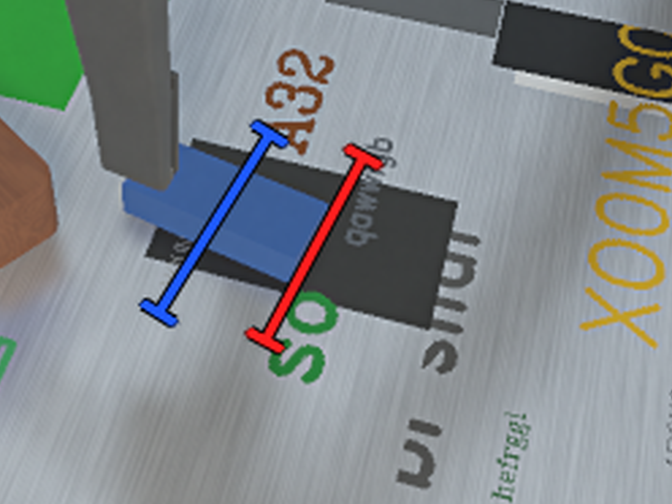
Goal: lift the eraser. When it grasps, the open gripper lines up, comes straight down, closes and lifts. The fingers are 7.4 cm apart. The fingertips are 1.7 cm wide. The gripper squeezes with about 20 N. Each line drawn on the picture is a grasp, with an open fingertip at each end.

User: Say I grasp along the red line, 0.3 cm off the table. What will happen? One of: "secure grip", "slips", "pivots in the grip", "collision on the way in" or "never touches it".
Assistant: secure grip
